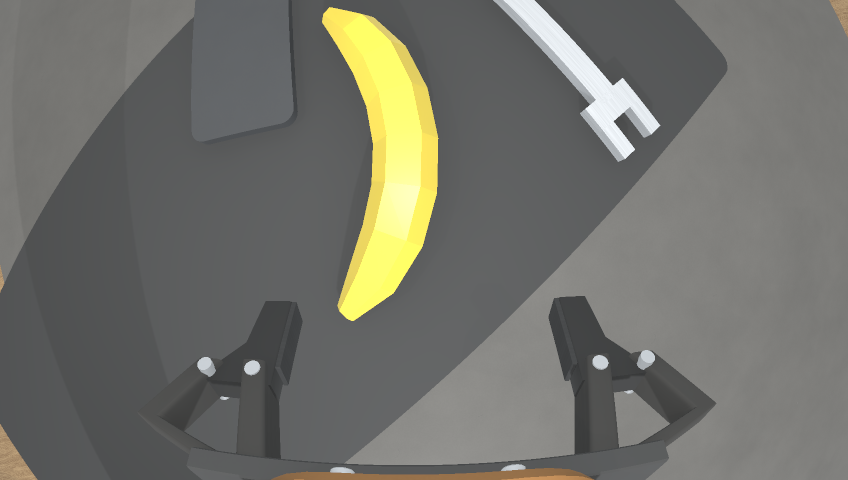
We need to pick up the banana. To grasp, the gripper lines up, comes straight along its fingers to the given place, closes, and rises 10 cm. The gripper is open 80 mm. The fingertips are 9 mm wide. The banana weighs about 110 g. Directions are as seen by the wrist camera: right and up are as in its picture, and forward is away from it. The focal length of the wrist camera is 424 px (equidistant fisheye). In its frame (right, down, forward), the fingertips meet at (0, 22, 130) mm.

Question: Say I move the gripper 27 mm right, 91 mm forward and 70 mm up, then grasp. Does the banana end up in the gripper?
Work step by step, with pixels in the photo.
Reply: Open fingertips: (401, 151) and (548, 151)
Their height above the table: 17 mm
Way in: a finger hits the banana at (385, 179).
Answer: No

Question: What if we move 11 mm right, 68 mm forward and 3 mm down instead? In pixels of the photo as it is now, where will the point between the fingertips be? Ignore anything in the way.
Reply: (449, 293)

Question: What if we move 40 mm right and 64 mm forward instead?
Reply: (510, 287)

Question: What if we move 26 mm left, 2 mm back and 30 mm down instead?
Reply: (344, 400)

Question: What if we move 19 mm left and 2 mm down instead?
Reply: (363, 316)
